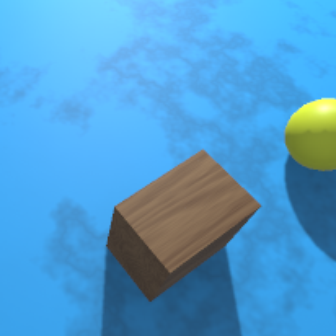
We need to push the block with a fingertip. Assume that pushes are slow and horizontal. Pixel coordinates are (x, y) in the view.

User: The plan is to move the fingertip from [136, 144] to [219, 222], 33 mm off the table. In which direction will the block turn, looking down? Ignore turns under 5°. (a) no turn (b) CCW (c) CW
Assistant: c
